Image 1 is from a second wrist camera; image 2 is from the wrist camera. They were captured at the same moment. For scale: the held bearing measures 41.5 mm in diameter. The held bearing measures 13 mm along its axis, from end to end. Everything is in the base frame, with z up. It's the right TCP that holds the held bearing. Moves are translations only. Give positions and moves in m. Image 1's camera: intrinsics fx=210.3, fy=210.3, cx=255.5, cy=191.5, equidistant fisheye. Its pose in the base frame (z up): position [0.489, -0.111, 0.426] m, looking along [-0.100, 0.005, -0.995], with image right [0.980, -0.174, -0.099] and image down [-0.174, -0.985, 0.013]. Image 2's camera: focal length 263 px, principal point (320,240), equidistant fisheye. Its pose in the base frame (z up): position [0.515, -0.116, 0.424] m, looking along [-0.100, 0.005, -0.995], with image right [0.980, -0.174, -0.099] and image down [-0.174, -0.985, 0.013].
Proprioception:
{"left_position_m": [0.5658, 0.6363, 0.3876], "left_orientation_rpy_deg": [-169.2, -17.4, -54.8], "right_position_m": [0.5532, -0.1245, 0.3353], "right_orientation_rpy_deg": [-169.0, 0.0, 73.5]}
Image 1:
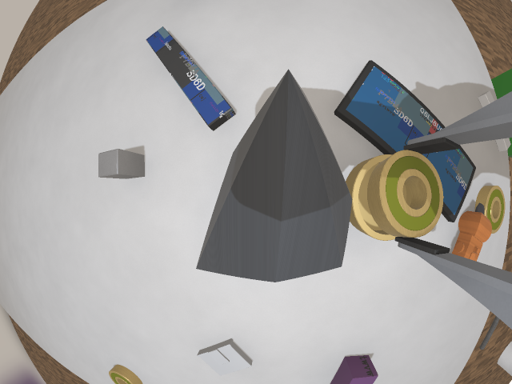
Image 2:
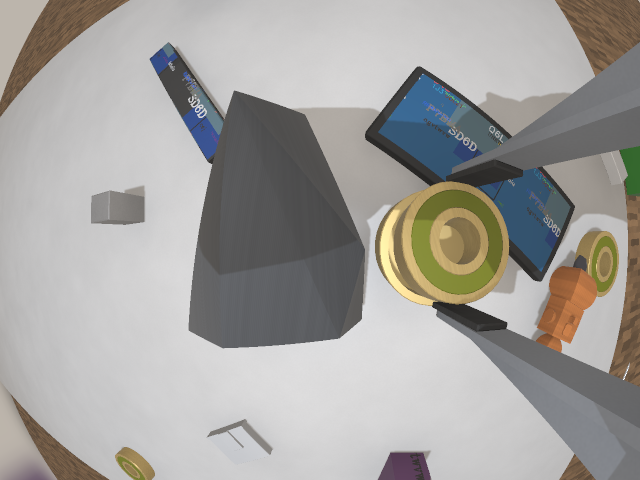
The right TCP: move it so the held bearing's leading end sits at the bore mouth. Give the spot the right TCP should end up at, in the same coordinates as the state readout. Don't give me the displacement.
[0.5534, -0.1258, 0.3239]

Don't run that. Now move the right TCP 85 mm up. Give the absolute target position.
[0.5532, -0.1245, 0.4203]
